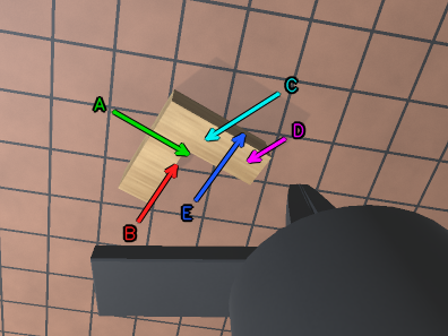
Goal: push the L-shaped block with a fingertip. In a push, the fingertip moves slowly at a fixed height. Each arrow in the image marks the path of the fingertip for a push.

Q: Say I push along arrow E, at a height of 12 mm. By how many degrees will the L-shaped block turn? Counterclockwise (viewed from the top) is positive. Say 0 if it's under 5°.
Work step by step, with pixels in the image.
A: The push goes from (196, 199) to (242, 135).
In the image, it goes mostly up.
The center of mass is at (188, 146).
The push's line passes right of the center of mass.
Pushing up, right of the center of mass, turns it counterclockwise.
Answer: 30
